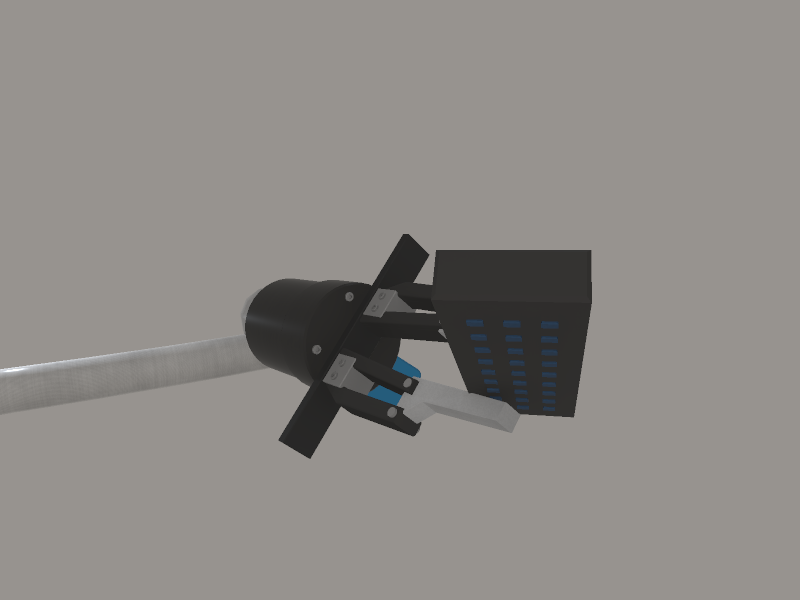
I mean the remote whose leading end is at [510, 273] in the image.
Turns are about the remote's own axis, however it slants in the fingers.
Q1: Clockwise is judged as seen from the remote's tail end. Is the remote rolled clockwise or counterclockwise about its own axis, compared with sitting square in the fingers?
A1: Clockwise
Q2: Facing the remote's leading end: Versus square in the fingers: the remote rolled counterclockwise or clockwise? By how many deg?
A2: Counterclockwise, 23°
